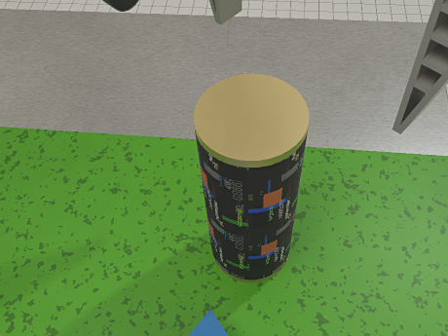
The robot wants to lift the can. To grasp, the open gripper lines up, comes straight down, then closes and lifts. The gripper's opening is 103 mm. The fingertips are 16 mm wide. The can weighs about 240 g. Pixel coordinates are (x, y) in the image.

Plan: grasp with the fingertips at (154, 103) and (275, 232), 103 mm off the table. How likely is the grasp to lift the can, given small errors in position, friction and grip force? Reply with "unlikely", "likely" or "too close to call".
too close to call
